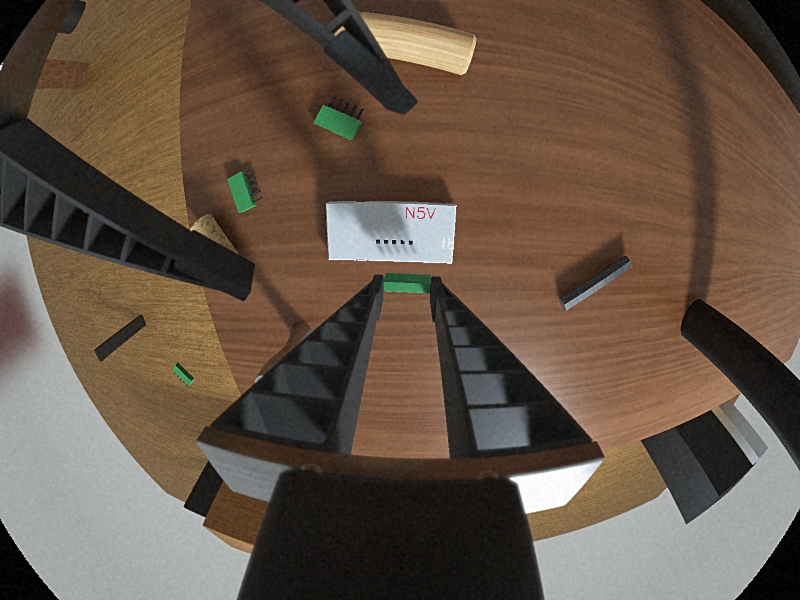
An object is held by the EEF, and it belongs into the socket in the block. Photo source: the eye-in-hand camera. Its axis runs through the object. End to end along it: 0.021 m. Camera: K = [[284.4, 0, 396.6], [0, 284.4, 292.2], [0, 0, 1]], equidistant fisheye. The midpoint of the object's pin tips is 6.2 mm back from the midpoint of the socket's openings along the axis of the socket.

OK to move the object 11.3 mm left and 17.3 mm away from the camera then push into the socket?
Not yet. That move goes the wrong way. Move the object 11.3 mm left and 17.3 mm towards the camera. Then guide it straight in.
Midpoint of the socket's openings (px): (394, 242)
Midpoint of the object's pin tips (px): (408, 273)
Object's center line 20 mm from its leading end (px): (406, 286)
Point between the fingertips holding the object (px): (407, 288)
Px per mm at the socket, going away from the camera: 1.6
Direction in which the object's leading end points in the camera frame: [0.08, -0.42, 0.90]
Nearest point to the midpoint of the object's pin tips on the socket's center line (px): (393, 244)
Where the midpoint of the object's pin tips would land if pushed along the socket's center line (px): (408, 270)
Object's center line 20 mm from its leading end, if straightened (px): (408, 286)
